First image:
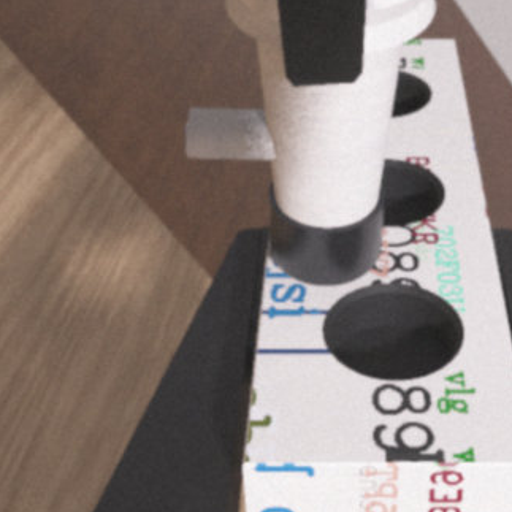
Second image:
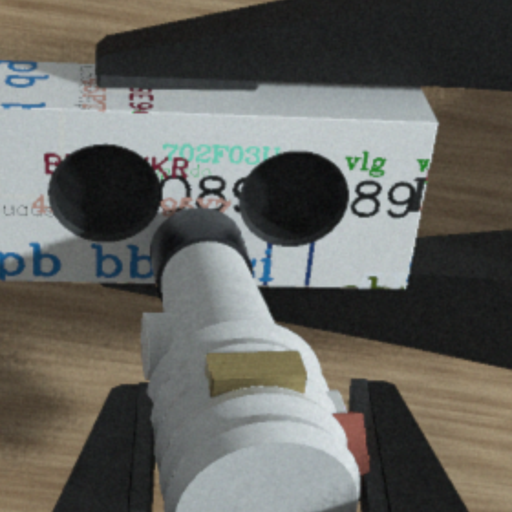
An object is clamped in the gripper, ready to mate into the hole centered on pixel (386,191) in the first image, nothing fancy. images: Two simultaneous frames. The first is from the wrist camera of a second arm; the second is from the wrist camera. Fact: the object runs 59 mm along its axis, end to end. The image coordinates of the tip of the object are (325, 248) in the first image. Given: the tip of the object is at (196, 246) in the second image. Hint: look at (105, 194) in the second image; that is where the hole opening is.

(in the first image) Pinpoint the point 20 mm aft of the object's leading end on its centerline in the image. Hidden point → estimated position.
(328, 124)
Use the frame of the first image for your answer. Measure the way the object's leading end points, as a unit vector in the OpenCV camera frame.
[-0.03, 0.80, 0.59]
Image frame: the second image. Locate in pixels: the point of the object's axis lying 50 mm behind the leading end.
(253, 462)
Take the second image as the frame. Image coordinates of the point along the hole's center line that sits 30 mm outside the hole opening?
(102, 311)
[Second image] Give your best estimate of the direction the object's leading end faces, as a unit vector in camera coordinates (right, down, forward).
[-0.16, -0.53, 0.83]
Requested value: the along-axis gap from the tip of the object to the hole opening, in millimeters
0.7 mm
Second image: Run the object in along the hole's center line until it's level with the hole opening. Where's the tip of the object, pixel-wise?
(196, 244)
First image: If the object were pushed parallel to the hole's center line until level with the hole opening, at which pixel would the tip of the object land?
(325, 253)
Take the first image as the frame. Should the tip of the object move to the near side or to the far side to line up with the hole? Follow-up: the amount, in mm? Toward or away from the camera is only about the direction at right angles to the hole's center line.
far side, 14.1 mm
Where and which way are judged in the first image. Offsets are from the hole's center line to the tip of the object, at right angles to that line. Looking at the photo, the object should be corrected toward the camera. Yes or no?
No
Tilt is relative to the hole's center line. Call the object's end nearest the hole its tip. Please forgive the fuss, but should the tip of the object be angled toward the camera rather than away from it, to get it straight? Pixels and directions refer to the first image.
Yes
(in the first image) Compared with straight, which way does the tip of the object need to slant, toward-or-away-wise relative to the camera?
Toward the camera
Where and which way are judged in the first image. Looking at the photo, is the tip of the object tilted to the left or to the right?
To the left.
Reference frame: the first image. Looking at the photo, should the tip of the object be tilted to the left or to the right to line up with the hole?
To the right.
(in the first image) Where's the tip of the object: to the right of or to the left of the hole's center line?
left
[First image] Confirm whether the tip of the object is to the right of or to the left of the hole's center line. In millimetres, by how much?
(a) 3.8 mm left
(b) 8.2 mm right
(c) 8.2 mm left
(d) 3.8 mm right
c
